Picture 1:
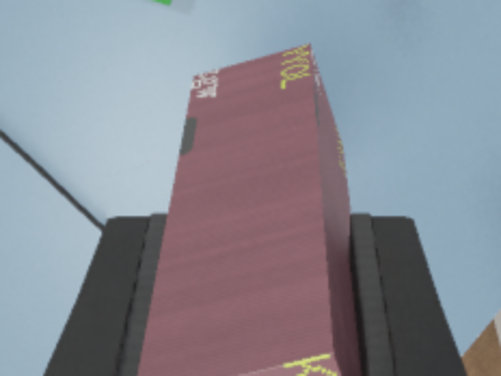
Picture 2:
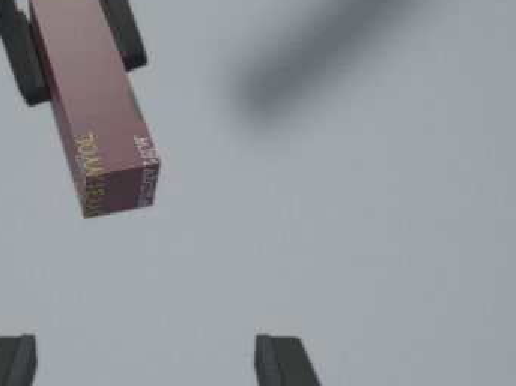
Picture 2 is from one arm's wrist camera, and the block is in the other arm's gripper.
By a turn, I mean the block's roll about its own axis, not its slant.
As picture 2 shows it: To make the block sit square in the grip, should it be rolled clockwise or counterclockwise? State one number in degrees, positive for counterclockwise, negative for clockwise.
17
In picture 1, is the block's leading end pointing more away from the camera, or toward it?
Away
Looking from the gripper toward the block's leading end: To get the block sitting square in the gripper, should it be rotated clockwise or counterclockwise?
Clockwise
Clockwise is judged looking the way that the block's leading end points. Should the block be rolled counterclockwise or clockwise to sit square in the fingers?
Clockwise
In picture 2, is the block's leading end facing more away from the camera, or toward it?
Toward
